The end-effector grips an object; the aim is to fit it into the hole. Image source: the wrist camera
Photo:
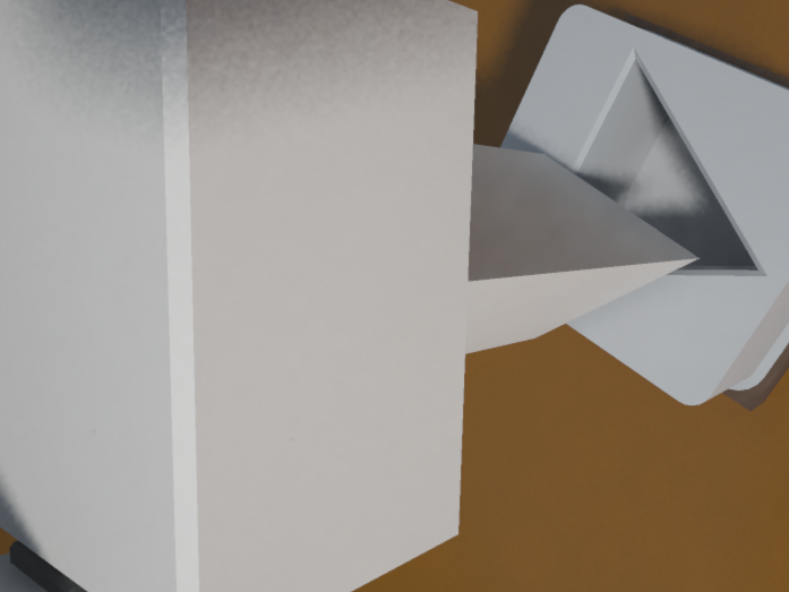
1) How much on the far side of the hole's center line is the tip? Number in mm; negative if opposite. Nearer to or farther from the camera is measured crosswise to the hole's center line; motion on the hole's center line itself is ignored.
+6.1
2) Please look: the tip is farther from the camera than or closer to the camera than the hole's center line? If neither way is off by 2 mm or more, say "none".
farther
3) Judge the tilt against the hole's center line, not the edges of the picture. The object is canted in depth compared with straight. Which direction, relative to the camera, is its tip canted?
Toward the camera
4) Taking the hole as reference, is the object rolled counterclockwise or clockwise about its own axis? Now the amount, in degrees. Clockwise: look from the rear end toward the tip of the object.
26° counterclockwise
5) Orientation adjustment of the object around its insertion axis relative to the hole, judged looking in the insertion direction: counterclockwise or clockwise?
clockwise
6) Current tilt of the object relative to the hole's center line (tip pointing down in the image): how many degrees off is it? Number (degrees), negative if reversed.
-1
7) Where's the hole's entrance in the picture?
[631, 200]
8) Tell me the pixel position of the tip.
[587, 251]
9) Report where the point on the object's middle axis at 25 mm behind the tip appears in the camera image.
[512, 255]
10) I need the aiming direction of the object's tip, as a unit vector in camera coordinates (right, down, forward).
[0.64, -0.10, 0.76]
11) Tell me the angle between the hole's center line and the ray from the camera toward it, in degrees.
22
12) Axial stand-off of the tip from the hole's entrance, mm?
3.1 mm
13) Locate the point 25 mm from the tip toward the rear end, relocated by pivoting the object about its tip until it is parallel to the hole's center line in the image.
[517, 252]
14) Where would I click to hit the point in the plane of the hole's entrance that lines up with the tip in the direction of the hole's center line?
[595, 250]
